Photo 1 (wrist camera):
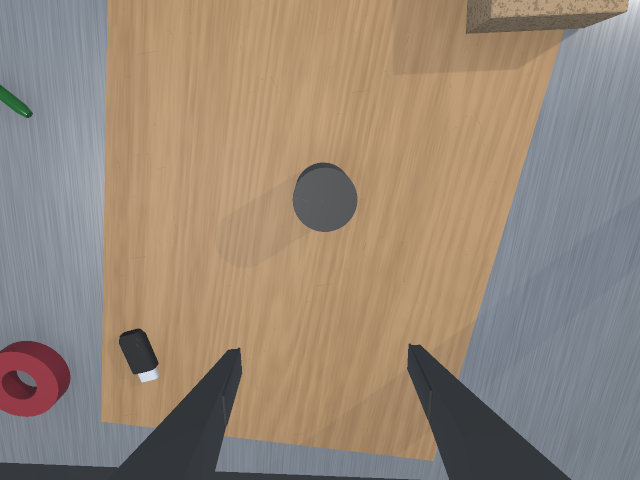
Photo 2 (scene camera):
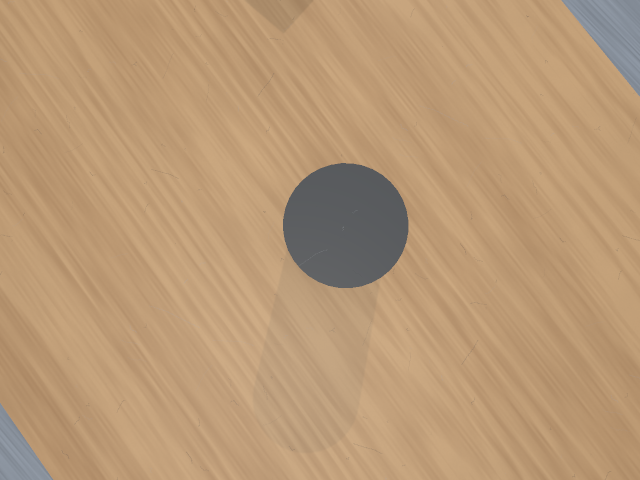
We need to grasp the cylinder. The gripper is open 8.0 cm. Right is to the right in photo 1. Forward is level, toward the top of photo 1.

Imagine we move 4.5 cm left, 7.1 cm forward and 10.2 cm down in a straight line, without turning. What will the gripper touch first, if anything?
Nothing
